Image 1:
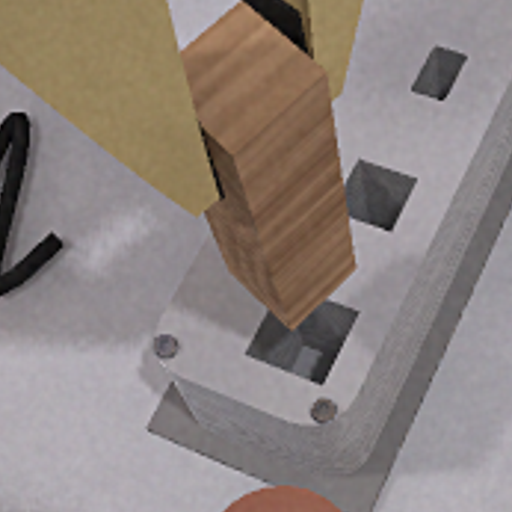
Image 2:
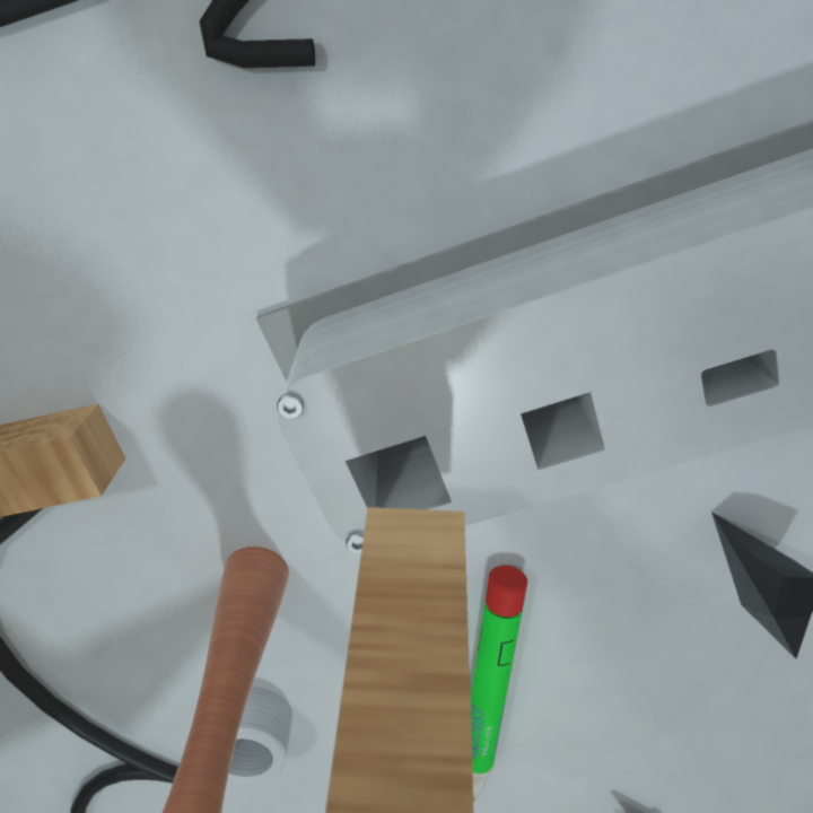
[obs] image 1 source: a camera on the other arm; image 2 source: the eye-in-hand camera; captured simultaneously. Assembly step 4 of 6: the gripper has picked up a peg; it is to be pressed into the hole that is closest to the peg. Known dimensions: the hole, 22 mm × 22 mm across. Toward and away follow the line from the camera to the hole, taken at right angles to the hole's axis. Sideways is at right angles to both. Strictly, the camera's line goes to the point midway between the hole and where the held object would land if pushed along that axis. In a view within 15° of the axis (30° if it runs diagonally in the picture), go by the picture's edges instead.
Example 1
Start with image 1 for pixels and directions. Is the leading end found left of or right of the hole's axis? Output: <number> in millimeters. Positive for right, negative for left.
2.4
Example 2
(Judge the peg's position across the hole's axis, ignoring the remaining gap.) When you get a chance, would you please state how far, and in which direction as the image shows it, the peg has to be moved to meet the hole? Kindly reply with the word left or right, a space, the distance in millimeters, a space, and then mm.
left 2.4 mm
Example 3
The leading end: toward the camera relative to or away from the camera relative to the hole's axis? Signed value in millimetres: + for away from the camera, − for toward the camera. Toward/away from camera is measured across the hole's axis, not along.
2.8
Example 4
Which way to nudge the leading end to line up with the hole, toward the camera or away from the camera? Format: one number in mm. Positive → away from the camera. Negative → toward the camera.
-2.8
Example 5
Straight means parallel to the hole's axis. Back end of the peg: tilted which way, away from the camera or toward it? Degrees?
Toward the camera, 7.9°
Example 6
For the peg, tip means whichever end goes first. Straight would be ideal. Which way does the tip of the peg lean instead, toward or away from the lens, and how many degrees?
Away from the lens, 7.9°
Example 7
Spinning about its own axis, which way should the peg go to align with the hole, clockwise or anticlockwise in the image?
It should go anticlockwise.
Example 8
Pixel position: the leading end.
x=292, y=270
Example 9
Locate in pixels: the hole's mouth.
x=302, y=333
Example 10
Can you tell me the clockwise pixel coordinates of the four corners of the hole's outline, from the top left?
x=282, y=282, x=359, y=311, x=322, y=385, x=244, y=354
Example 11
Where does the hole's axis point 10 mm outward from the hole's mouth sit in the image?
x=296, y=315
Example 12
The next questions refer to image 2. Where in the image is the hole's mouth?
x=399, y=482
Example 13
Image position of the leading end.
x=415, y=543
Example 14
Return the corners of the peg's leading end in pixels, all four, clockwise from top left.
x=367, y=507, x=464, y=511, x=459, y=577, x=369, y=573
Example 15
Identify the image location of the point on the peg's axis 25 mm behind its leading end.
x=410, y=637
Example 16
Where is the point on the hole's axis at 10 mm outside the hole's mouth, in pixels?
x=399, y=504
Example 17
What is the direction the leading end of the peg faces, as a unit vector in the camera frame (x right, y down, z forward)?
[0.05, -0.57, 0.82]
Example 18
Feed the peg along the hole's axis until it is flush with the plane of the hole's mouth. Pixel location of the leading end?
x=412, y=477
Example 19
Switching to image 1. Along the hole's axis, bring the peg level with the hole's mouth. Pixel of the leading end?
x=308, y=320
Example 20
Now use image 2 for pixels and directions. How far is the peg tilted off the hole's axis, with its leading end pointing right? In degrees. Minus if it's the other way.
3.7
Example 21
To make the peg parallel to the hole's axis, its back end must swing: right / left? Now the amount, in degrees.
3.7 degrees right
